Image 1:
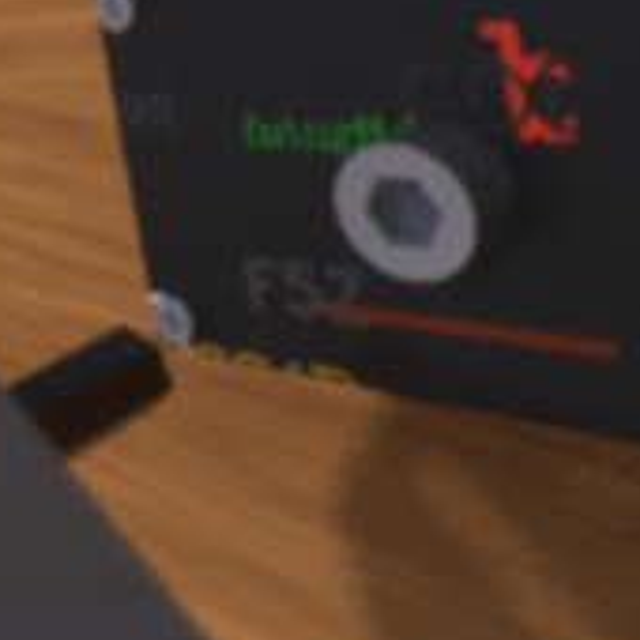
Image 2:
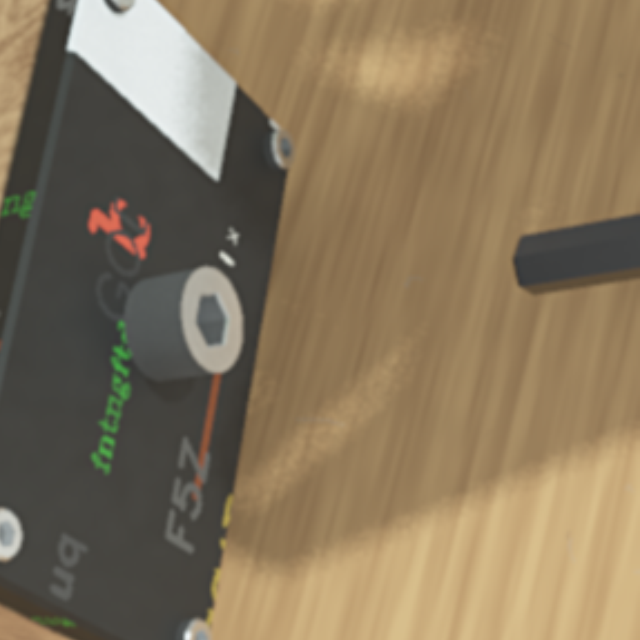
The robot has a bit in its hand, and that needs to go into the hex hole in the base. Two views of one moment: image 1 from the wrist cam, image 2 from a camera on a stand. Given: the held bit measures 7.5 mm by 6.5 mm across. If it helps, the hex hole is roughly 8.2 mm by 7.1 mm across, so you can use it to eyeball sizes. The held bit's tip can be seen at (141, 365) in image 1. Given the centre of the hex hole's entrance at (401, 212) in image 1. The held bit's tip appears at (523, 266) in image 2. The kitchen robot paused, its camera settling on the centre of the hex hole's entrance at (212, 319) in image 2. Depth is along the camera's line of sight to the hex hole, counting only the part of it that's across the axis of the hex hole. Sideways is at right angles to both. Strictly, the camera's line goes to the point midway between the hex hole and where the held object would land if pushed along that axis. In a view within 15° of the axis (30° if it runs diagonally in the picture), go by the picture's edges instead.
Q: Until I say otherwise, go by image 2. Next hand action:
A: Twist the bit 18° anticlockwise, as seen from its rear end. Then guide it straight in.
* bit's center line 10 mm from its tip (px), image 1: (62, 410)
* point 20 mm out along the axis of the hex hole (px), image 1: (298, 271)
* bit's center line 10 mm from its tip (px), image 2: (608, 251)
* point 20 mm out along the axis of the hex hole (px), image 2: (340, 297)
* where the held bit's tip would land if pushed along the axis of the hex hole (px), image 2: (213, 320)
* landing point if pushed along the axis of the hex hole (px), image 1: (402, 214)

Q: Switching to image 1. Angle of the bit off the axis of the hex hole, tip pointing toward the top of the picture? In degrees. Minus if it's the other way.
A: 0

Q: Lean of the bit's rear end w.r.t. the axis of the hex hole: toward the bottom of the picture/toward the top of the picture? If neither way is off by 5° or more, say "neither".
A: neither

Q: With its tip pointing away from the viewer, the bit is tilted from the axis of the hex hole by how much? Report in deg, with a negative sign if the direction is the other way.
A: 0

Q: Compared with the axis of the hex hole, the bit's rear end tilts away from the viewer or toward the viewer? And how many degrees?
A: 0°
